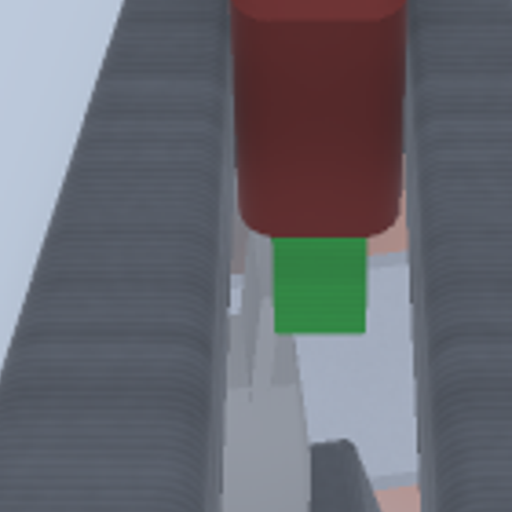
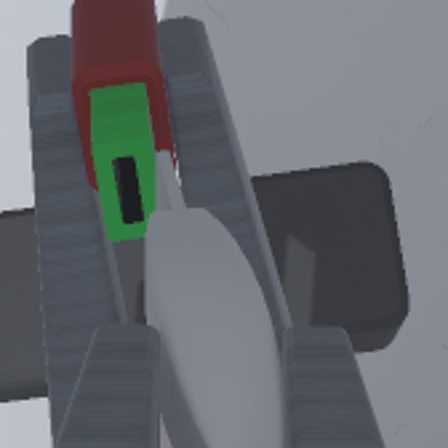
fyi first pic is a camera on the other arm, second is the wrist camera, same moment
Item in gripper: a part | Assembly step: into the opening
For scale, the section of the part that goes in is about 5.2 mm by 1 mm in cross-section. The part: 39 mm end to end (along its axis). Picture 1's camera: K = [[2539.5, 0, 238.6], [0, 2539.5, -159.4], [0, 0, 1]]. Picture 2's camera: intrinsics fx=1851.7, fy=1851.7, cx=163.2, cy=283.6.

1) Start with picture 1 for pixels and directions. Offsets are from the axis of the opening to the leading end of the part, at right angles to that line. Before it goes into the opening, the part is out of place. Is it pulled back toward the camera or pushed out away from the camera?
Pushed out

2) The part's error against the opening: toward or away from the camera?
Away

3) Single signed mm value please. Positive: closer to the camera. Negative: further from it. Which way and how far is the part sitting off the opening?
-2

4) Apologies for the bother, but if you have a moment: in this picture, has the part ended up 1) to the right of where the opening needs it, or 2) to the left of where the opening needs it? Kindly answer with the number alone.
2

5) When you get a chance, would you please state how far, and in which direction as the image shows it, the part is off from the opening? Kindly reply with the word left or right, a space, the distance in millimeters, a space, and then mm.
left 3 mm

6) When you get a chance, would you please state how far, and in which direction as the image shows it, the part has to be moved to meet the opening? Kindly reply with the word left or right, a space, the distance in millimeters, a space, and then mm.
right 3 mm

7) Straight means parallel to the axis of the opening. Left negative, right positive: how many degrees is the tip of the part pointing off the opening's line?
5°

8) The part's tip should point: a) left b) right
a

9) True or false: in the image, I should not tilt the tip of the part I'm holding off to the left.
False
